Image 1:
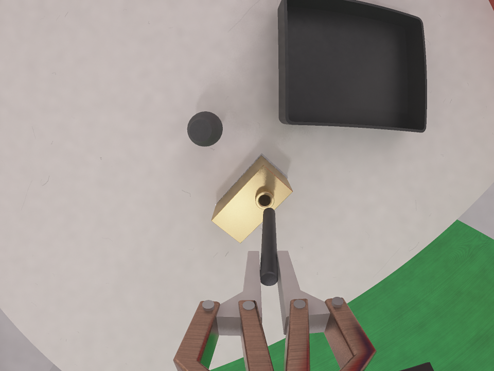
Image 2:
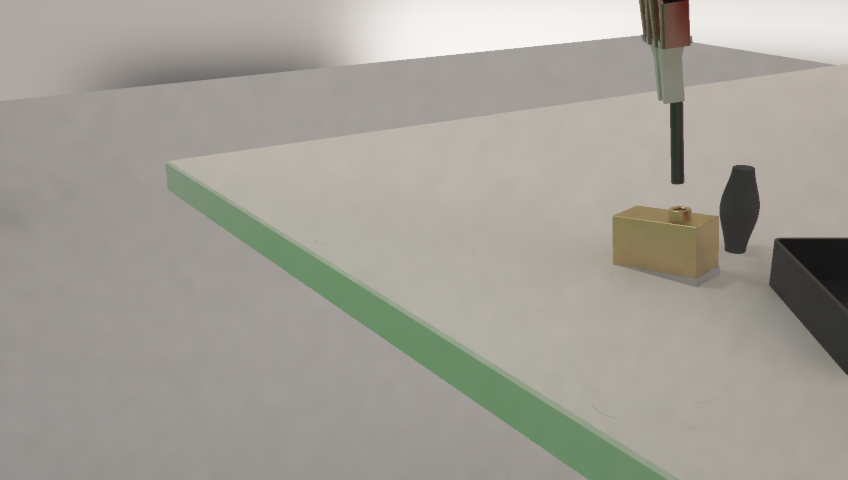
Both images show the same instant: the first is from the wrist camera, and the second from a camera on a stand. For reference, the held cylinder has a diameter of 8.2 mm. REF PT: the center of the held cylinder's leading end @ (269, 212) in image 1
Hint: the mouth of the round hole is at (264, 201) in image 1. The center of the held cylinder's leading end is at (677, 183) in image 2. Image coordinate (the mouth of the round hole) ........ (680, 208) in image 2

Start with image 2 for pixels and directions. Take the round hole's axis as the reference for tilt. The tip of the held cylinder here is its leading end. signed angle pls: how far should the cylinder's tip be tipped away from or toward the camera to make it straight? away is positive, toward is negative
+3.8°

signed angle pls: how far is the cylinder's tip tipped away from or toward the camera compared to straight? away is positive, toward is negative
-3.8°

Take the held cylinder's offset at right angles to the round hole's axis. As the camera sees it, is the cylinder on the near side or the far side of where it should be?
the near side

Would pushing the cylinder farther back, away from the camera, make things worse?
No

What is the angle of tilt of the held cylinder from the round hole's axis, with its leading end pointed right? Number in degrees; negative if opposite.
1.0

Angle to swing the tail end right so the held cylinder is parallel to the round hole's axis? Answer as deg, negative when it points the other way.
1.0

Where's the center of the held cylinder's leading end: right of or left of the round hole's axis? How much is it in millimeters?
1.4 mm left

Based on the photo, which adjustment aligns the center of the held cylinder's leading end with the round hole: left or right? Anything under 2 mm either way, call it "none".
none
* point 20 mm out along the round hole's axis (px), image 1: (266, 211)
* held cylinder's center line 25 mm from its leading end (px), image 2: (677, 144)
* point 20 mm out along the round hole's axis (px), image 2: (680, 178)
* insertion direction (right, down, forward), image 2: [0.07, 0.96, 0.27]
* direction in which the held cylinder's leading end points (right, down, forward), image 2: [0.07, 0.98, 0.21]
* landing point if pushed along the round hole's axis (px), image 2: (677, 209)
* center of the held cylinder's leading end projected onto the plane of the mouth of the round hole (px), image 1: (267, 203)

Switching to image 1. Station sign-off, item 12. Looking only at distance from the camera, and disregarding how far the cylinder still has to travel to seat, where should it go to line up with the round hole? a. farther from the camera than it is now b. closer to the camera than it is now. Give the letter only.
b

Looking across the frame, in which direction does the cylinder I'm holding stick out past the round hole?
To the right.

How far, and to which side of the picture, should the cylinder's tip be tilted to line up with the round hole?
3.9° to the left

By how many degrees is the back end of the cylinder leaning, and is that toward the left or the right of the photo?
3.9°, toward the left.
